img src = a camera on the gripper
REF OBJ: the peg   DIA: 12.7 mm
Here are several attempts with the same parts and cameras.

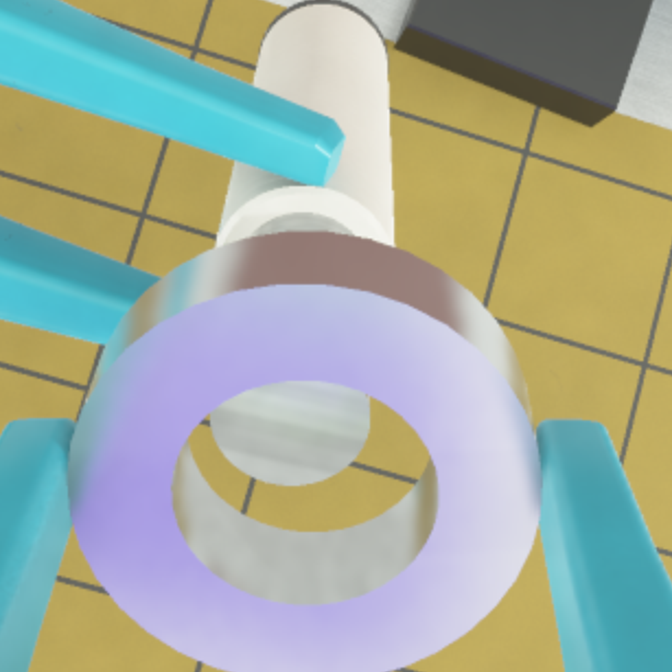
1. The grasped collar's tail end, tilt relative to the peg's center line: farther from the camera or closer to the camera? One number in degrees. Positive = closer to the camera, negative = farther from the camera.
0
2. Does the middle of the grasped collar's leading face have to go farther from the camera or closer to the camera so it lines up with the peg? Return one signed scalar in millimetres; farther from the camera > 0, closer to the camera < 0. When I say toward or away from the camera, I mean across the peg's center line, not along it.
2.1
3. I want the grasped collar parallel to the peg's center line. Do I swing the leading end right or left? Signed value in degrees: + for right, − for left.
0
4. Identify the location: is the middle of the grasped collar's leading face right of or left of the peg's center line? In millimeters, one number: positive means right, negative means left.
1.7
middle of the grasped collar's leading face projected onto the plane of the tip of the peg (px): (313, 396)
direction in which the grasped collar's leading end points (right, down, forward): [-0.01, -0.40, 0.91]
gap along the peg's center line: 4.9 mm

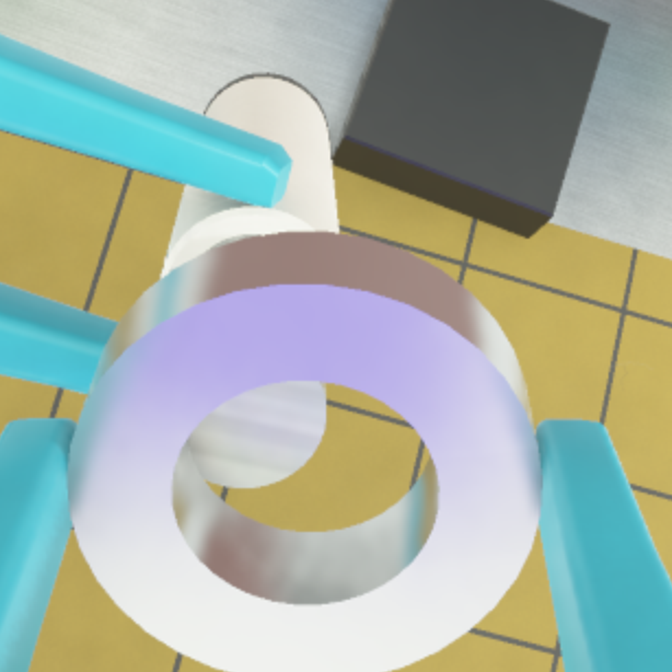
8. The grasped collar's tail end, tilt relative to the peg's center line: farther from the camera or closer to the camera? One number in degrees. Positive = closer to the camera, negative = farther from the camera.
-7
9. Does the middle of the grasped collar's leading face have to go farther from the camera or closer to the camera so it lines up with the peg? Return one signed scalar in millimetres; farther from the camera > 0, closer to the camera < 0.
-0.2
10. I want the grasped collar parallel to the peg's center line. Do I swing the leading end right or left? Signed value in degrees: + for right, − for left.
-3
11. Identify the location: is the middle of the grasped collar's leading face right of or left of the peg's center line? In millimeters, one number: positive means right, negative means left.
5.1
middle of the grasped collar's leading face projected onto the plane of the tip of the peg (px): (309, 416)
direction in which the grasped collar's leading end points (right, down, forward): [-0.02, -0.40, 0.91]
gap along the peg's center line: 2.4 mm

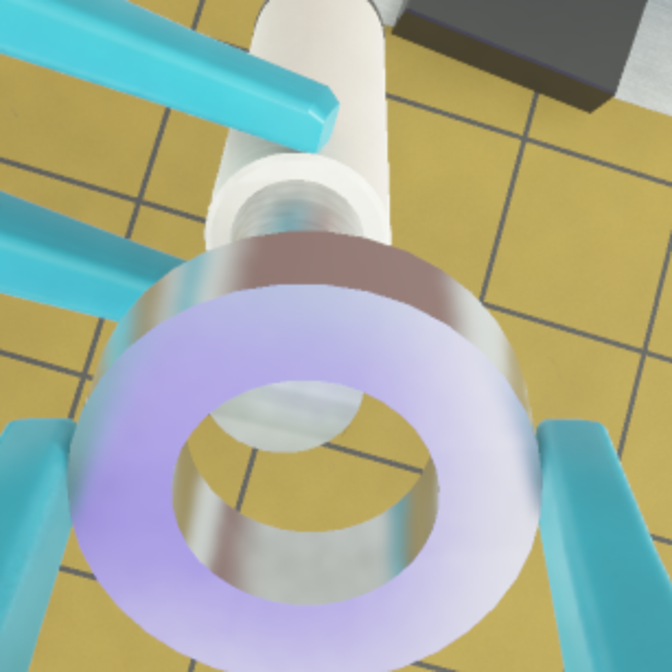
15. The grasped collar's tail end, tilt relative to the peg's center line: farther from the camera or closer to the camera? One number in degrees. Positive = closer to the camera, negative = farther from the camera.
0
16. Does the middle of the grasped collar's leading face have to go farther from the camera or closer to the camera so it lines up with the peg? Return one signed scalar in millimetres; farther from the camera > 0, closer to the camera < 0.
-1.3
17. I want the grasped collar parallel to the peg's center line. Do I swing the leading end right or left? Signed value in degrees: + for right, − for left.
0
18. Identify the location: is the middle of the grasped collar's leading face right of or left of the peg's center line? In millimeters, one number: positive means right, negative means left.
2.4
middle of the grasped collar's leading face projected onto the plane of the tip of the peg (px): (312, 400)
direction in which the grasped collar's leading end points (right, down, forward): [-0.02, -0.40, 0.91]
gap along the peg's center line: 4.3 mm

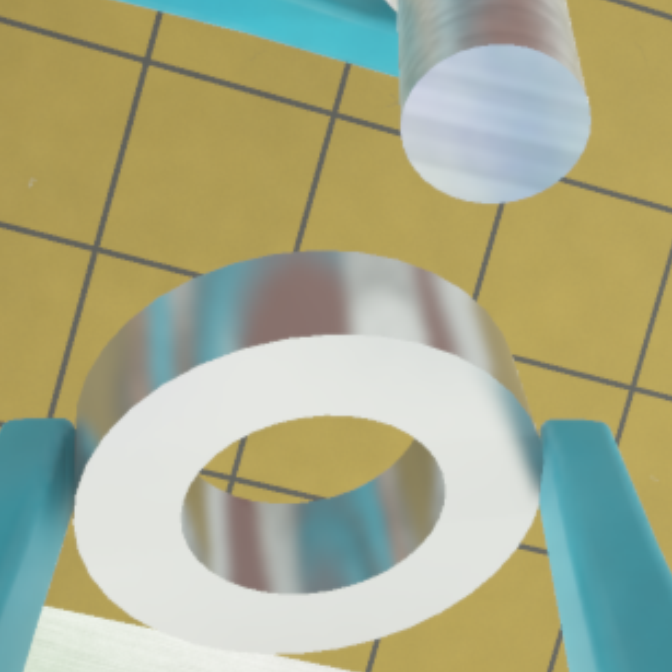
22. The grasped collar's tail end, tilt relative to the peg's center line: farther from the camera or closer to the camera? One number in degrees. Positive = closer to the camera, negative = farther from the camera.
-1
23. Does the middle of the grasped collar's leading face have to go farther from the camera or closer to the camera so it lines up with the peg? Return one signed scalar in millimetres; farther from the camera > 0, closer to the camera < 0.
-23.9
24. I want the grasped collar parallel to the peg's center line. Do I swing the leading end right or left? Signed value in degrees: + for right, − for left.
9
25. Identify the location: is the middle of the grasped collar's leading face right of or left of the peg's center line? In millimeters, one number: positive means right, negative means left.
-14.2
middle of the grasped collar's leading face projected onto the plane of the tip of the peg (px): (302, 389)
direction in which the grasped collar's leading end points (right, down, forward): [-0.16, -0.61, 0.77]
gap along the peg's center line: 3.2 mm

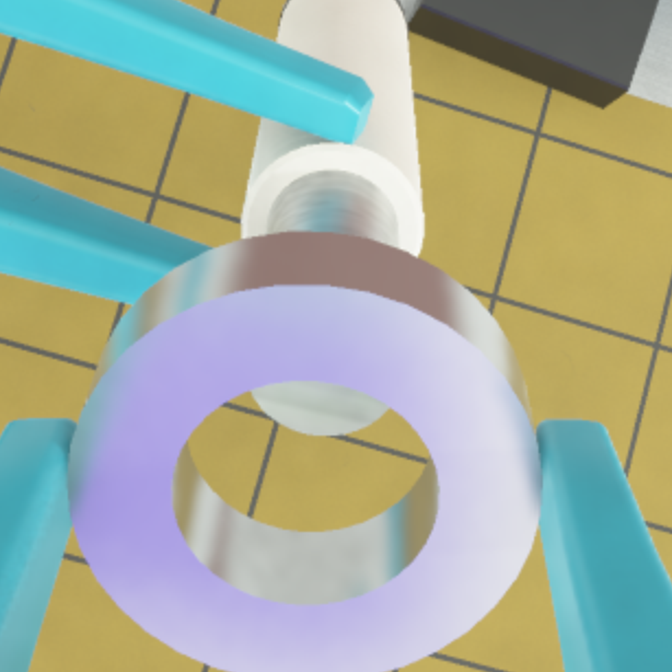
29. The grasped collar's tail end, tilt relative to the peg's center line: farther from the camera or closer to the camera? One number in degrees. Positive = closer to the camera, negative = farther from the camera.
0
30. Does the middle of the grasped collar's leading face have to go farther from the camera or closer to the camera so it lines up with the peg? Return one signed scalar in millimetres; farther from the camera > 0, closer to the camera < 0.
-1.6
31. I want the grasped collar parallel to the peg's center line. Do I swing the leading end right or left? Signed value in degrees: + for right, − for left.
0
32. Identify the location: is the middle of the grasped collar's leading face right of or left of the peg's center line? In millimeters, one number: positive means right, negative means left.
-0.8
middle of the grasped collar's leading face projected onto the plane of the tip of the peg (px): (313, 384)
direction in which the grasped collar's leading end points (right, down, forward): [-0.02, -0.41, 0.91]
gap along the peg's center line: 6.7 mm

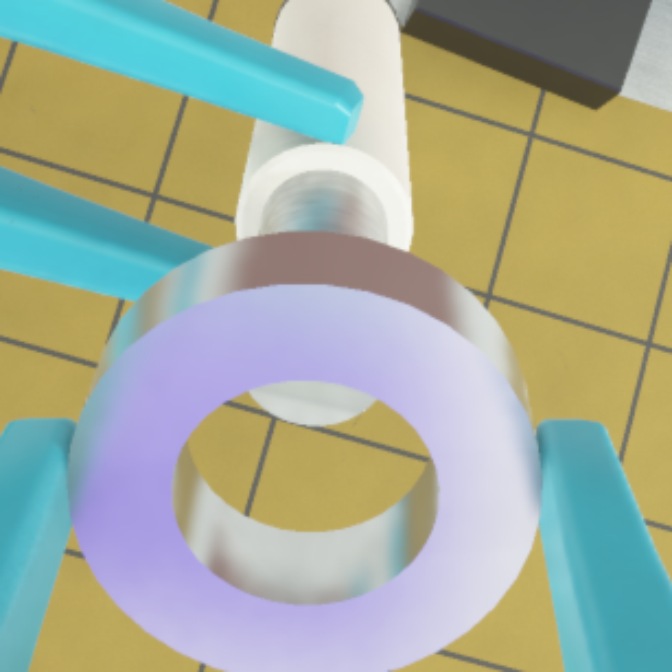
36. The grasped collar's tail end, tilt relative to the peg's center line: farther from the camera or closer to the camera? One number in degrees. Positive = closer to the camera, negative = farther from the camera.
0
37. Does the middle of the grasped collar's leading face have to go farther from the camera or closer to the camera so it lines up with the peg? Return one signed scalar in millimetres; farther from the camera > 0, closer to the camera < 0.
0.0
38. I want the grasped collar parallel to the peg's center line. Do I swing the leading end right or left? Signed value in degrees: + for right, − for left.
0
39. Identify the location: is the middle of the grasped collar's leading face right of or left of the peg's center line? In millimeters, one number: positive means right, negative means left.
0.0
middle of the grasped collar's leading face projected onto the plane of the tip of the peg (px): (315, 359)
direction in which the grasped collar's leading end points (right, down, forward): [-0.02, -0.40, 0.91]
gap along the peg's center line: 10.8 mm

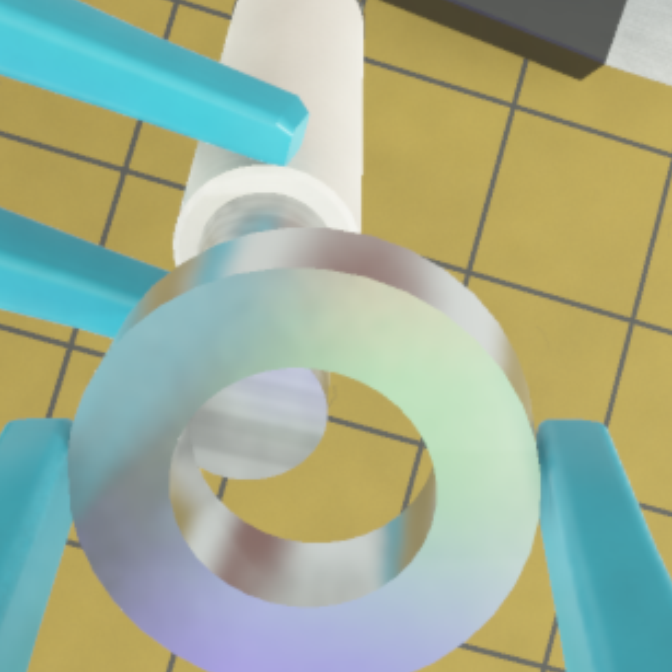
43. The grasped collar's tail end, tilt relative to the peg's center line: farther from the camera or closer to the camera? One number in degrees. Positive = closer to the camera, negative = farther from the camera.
8
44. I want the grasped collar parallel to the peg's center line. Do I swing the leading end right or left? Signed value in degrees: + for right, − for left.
-4
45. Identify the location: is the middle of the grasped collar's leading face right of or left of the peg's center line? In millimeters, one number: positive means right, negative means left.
5.4
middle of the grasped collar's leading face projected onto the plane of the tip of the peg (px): (314, 414)
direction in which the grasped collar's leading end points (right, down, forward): [0.03, -0.31, 0.95]
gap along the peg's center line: 2.6 mm

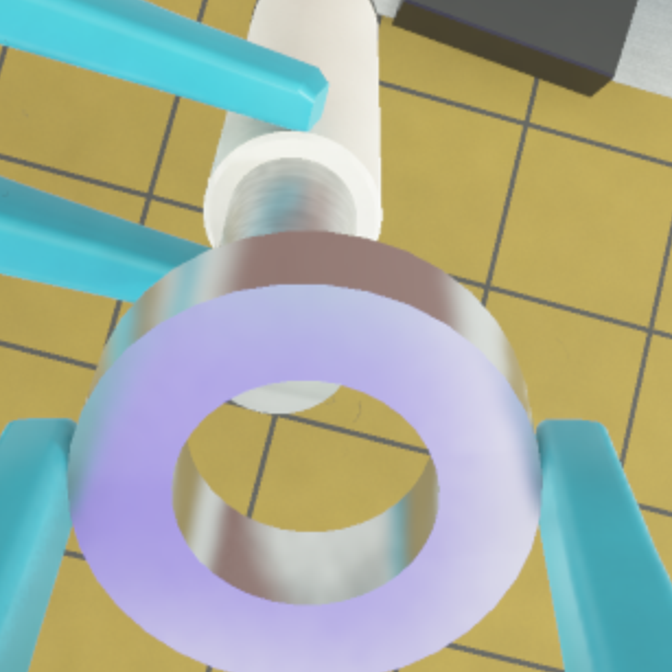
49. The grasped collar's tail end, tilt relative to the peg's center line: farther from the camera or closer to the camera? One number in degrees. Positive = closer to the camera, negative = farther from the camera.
0
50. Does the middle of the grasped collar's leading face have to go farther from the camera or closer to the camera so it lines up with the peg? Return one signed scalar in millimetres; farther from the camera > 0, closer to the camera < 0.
-1.1
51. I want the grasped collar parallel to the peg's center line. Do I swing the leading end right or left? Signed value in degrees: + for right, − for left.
0
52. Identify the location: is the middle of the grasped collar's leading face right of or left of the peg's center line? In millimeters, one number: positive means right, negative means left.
3.2
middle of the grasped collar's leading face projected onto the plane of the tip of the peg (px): (315, 362)
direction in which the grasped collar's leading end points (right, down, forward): [-0.02, -0.40, 0.91]
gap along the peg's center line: 10.4 mm
